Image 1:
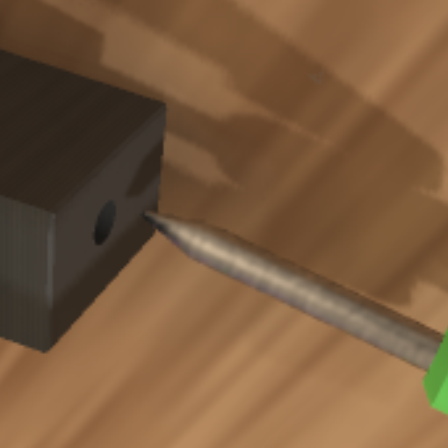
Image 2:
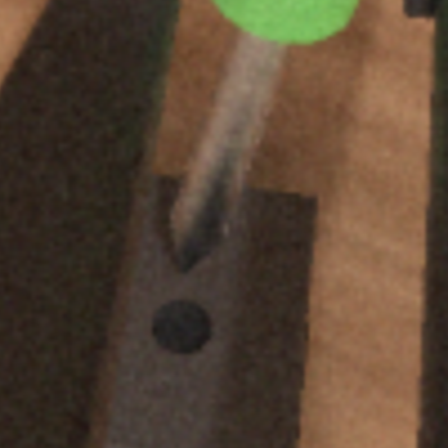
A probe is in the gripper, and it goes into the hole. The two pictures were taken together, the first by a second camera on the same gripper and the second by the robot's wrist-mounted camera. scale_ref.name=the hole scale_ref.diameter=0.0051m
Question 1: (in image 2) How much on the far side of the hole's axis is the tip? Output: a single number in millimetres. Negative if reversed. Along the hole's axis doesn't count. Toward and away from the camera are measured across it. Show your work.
Image 2: tip at (183, 271), hole at (181, 326)
Image 1: tip at (142, 213), hole at (105, 222)
Let g be the gap along the axis, d the offset away from image 2's camera, and s the offset to the right in image 2
s ≈ -0.1 mm
In image 2 it looks 4.4 mm out along the axis: 0.52 g + 0.85 d = 4.4
In image 1 it looks 3.5 mm out along the axis: 0.94 g + 0.26 d + 0.23 s = 3.5
Solving: g = 2.8 mm, d = 3.5 mm
Final answer: 3.5

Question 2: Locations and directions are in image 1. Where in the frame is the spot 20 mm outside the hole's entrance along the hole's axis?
(274, 280)

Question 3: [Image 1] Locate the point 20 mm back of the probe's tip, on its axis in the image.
(304, 290)

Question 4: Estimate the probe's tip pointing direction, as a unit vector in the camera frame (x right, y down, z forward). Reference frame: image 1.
[-0.90, -0.43, 0.01]

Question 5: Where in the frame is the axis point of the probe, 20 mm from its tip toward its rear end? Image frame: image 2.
(230, 130)

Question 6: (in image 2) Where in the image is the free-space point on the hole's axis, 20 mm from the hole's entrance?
(189, 184)

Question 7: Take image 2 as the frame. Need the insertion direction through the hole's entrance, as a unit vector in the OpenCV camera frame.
[0.02, 0.74, 0.67]

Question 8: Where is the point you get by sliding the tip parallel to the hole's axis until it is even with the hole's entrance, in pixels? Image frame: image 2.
(182, 290)

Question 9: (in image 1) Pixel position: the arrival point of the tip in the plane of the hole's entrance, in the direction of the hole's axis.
(119, 205)
